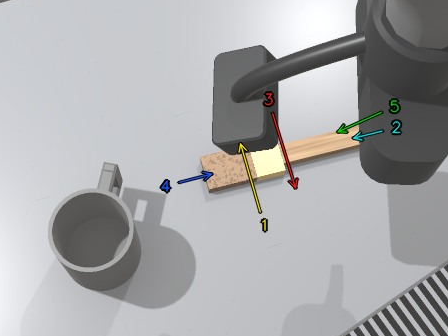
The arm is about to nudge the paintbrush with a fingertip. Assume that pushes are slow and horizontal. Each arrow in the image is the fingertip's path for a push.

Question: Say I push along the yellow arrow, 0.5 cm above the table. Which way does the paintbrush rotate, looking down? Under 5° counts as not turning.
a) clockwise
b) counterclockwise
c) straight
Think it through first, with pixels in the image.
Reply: The push goes from [260, 212] to [240, 143].
In the image, it goes mostly up.
The center of mass is at [277, 157].
The push's line passes left of the center of mass.
Pushing up, left of the center of mass, turns it clockwise.
Answer: a
